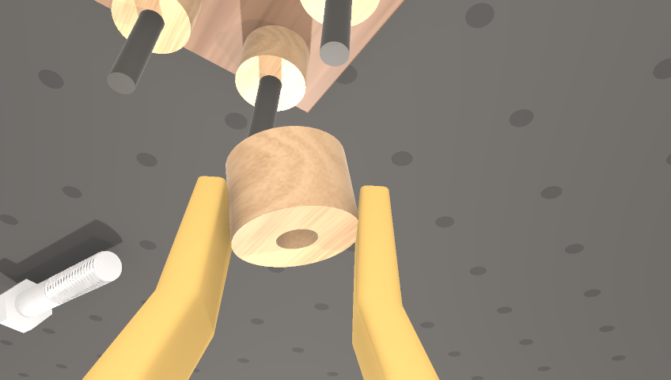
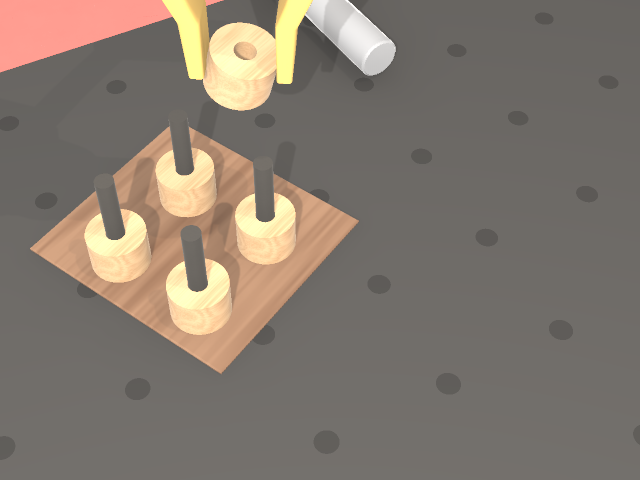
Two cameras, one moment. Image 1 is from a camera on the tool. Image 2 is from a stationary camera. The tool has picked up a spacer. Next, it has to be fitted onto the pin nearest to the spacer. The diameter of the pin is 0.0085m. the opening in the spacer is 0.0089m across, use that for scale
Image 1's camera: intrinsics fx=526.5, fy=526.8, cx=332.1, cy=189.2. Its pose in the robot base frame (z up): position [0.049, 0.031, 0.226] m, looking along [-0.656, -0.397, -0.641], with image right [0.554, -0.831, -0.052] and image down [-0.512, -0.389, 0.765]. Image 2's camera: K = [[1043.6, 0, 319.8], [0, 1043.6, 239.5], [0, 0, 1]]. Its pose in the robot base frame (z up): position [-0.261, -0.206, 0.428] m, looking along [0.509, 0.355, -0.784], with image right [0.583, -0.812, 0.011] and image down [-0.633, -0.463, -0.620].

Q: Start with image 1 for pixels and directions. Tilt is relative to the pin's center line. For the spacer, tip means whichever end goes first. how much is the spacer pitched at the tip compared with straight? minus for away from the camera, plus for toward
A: +7°
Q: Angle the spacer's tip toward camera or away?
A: away
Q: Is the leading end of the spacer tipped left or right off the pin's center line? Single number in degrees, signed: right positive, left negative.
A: -13
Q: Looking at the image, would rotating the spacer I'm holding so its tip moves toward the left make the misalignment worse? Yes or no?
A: Yes
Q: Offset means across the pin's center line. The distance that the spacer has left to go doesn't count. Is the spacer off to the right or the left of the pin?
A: It's off to the left.
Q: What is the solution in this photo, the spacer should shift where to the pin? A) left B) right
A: B
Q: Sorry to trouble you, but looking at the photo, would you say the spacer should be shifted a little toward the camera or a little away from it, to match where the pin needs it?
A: away
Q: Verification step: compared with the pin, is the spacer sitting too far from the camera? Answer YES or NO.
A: NO
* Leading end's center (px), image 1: (286, 163)
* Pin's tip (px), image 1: (334, 54)
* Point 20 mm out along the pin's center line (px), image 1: (330, 100)
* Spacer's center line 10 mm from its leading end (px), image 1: (291, 200)
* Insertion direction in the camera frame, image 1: [0.05, -0.77, 0.64]
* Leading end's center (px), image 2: (237, 82)
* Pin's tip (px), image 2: (262, 163)
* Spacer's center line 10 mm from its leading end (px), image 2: (241, 66)
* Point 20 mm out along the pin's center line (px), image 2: (261, 129)
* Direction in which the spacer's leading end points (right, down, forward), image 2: [-0.22, 0.48, 0.85]
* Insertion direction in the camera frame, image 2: [-0.01, 0.62, 0.78]
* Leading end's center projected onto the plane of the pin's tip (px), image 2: (242, 159)
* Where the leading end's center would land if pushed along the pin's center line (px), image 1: (303, 48)
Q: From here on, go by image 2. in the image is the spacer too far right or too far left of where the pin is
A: too far left
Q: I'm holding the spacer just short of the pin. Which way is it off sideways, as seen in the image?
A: Left.
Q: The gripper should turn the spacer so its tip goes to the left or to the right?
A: So the tip goes to the right.
